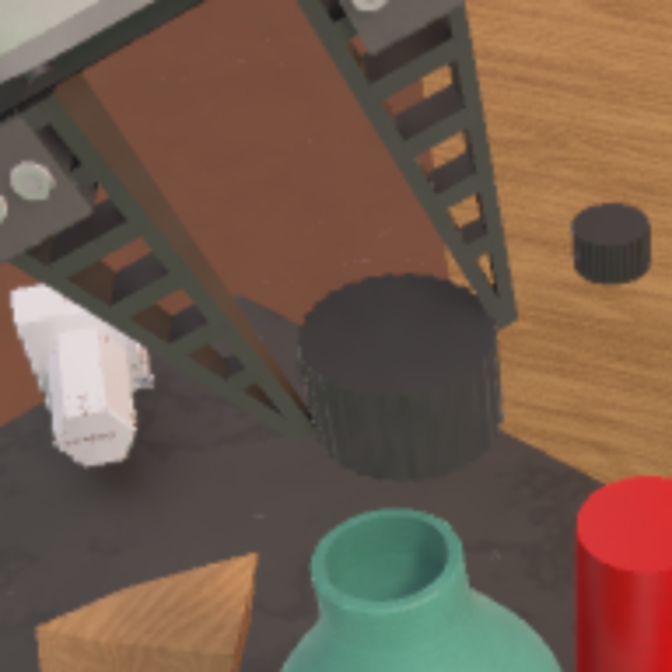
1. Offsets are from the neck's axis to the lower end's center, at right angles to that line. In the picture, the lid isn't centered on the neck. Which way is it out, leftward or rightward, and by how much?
Rightward, 9.2 mm

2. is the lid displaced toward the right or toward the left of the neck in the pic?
toward the right

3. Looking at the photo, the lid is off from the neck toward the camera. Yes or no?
No

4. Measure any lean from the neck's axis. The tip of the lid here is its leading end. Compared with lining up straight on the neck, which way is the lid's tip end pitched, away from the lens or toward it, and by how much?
Away from the lens, 3°
